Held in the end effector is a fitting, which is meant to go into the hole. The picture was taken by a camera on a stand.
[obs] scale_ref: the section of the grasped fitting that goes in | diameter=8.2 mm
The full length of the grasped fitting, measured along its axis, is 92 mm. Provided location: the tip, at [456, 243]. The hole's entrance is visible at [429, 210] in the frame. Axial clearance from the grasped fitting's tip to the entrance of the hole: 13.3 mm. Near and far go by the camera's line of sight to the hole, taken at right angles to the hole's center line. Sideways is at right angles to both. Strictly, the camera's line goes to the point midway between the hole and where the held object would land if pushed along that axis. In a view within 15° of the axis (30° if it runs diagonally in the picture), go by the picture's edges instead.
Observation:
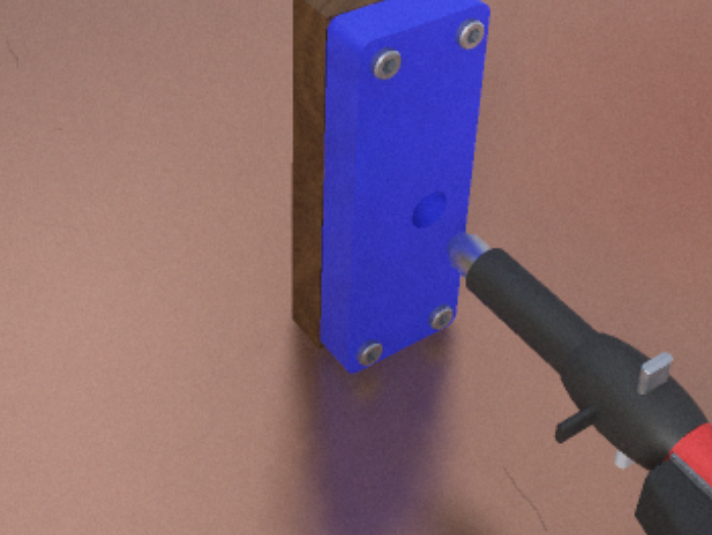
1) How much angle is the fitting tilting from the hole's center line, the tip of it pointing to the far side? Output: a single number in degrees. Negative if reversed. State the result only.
0
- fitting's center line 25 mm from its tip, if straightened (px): [538, 316]
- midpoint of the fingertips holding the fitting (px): [691, 457]
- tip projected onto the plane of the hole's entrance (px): [417, 208]
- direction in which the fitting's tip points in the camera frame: [-0.59, -0.49, 0.64]
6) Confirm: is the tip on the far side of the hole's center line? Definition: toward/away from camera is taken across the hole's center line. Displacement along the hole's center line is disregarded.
no
